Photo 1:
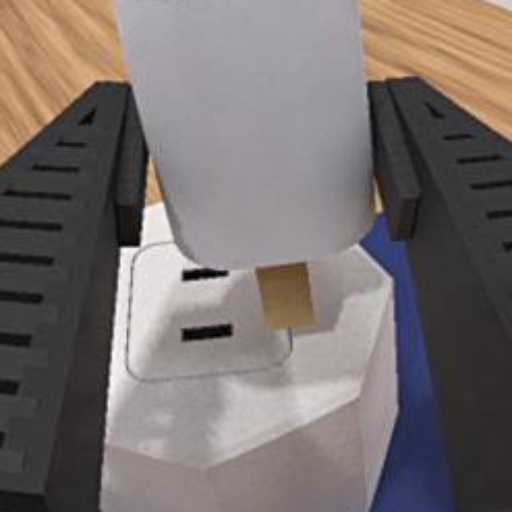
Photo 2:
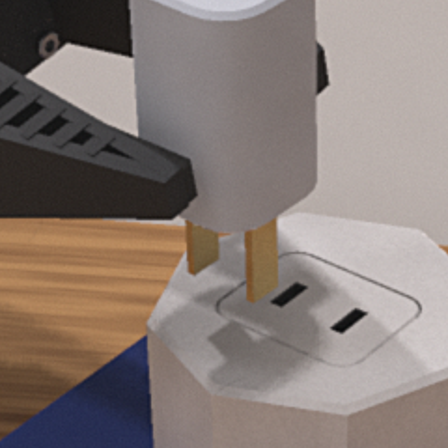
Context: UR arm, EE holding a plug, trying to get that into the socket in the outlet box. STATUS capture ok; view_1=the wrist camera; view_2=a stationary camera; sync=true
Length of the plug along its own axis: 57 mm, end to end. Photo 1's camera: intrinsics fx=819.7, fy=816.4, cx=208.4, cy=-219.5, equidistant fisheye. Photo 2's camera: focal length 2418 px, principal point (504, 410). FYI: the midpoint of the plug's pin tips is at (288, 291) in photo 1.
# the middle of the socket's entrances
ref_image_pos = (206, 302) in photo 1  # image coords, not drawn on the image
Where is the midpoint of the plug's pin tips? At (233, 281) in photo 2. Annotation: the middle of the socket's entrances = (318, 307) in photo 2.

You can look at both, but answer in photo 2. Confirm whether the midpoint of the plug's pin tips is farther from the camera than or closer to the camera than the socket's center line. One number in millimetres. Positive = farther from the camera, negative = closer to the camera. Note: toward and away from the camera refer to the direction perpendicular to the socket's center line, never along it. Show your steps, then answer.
Photo 2: bottom at (233, 281), socket at (318, 307)
Photo 1: bottom at (288, 291), socket at (206, 302)
Let g be the gap along the axis, d the offset away from photo 2's camera, and s the offset to the right in photo 2
s ≈ -14.2 mm
In photo 2 it looks 4.4 mm out along the axis: 0.81 g + 0.58 d + 0.01 s = 4.4
In photo 1 it looks 11.2 mm across the axis (right is positive): -0.87 d - 0.49 s = 11.2
Solving: g = 9.1 mm, d = -4.9 mm
=> -4.9

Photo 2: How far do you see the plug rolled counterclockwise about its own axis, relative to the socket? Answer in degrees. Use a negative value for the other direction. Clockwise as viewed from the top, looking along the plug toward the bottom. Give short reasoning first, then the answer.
Across its bottom, its midline runs from (200, 266) to (266, 296)
Matched to the socket, that would run from (199, 266) to (266, 296)
So it's rolled about 2° clockwise
=> -2

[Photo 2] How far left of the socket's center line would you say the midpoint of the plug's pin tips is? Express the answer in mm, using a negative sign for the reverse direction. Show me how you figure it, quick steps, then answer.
Bottom at (233, 281), socket at (318, 307)
Gap along the axis ≈ 9.2 mm
Pushed straight in, it lands at (234, 326)
Its miss has a component of 84.6 px left
Scale that way ≈ 5.96 px/mm
Offset = 84.6 / 5.96 = 14.2 mm
=> +14.2
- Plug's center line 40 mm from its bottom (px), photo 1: (248, 63)
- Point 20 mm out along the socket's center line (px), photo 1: (182, 213)
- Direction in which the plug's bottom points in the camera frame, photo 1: [0.16, 0.96, 0.22]
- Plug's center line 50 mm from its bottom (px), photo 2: (223, 12)
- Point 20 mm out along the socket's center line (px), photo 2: (317, 208)
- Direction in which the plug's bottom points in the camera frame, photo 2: [-0.04, 0.79, 0.61]
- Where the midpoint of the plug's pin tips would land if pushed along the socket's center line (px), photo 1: (294, 329)
